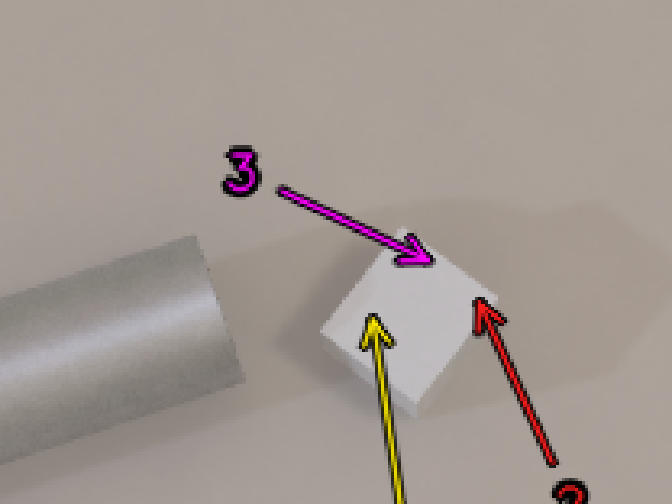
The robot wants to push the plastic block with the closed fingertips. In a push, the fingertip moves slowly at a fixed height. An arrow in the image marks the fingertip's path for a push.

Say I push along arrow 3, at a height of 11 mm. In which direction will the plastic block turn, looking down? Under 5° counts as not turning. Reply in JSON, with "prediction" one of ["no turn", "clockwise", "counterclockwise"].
{"prediction": "clockwise"}
